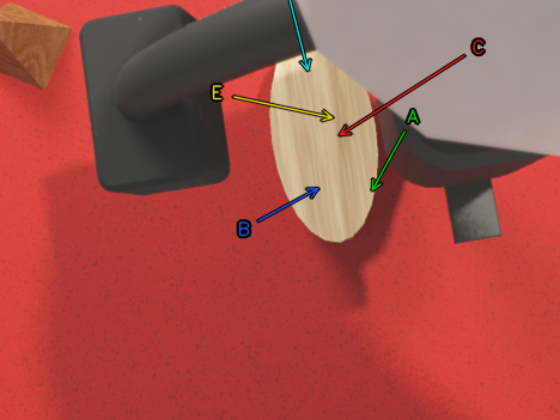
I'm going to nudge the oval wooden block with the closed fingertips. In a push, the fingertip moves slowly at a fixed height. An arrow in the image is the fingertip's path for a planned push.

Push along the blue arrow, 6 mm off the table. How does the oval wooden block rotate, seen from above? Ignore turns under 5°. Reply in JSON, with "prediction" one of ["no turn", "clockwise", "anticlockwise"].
{"prediction": "anticlockwise"}
